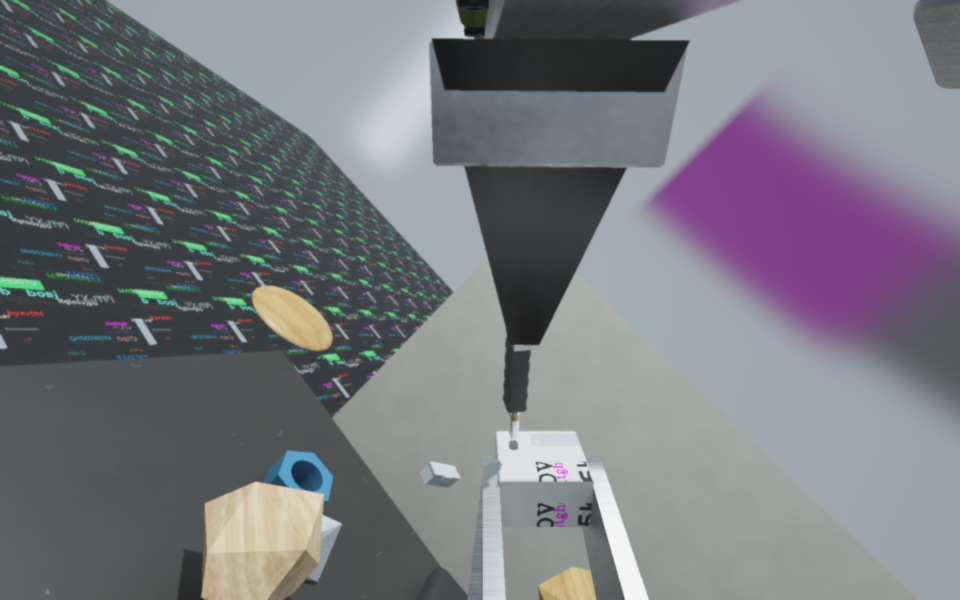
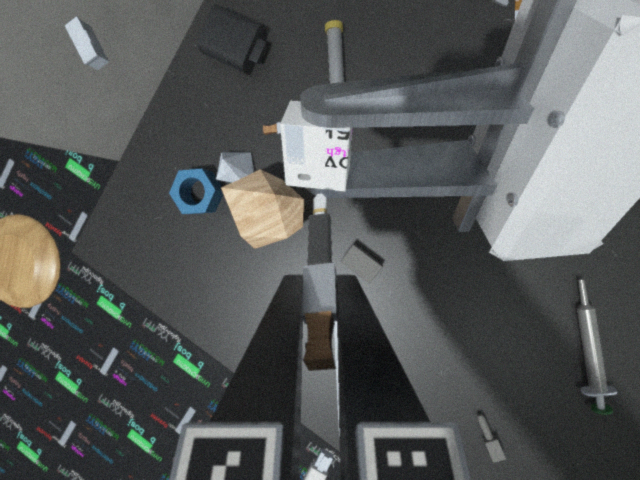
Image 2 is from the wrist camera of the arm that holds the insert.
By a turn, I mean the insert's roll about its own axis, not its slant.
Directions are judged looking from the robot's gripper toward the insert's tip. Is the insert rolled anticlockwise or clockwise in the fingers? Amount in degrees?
anticlockwise, 10°
